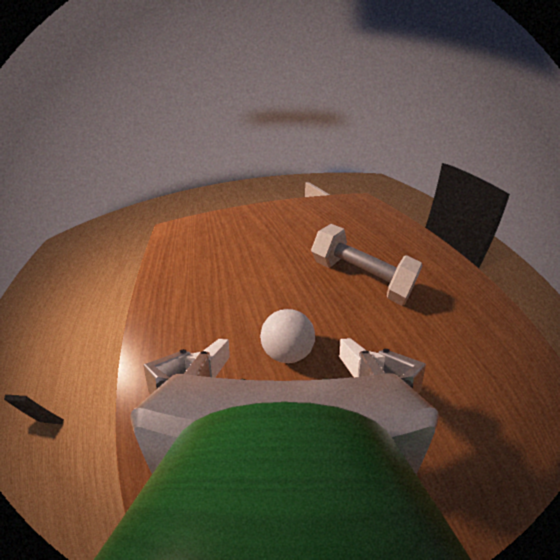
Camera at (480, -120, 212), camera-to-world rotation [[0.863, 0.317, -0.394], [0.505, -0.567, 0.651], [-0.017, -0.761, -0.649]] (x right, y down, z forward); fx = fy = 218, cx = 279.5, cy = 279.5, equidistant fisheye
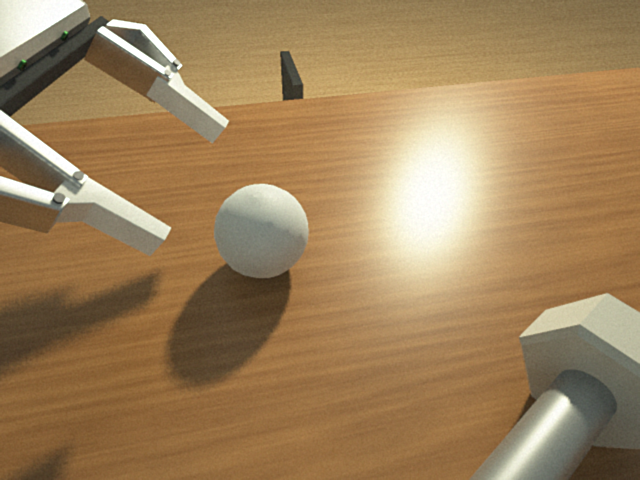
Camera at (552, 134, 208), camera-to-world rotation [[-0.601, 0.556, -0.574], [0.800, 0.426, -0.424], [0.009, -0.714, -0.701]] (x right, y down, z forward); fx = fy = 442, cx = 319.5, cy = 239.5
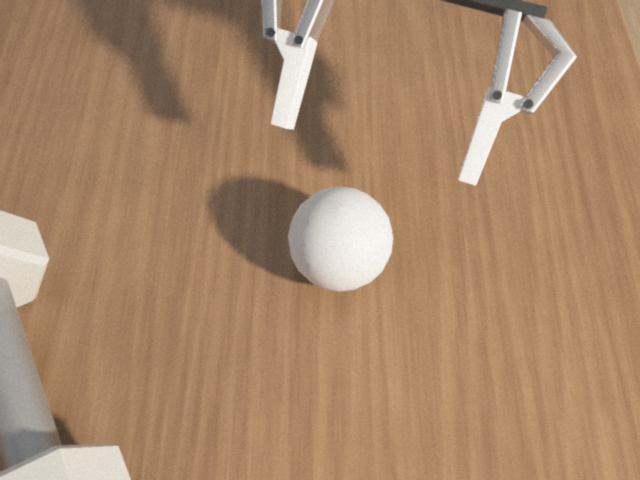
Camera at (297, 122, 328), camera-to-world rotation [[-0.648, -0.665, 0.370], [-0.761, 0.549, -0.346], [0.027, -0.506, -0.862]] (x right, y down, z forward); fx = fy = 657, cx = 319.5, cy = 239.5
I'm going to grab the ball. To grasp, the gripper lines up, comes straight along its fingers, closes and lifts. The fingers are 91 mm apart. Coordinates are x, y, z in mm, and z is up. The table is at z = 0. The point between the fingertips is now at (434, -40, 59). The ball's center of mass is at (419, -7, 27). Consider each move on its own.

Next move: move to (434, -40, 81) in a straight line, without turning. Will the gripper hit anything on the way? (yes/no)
no

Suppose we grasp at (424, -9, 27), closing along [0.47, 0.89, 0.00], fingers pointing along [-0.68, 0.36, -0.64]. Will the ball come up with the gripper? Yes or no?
Yes

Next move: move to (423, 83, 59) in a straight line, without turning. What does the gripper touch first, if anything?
Nothing

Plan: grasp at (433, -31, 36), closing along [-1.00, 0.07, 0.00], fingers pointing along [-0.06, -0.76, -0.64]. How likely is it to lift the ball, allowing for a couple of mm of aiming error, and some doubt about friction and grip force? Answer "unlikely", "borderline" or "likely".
borderline

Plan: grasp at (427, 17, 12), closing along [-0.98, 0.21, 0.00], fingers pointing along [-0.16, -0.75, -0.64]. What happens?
A finger catches its edge, and pushes it aside.

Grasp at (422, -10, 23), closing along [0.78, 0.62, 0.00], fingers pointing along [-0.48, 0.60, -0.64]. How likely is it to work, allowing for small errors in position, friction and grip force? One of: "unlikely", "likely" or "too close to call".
likely

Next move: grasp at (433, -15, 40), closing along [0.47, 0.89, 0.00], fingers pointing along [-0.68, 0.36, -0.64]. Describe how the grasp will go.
It slips out of the fingers as they lift.

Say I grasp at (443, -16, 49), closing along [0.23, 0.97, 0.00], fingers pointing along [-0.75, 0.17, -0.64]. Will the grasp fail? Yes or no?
Yes

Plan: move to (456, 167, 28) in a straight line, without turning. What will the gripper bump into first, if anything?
The ball

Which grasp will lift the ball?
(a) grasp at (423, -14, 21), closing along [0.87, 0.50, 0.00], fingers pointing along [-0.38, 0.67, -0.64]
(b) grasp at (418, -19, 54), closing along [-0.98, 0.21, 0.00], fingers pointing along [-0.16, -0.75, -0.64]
(a)

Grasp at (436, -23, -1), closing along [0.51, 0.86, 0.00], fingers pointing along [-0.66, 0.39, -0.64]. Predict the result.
A finger hits the table on the way in.
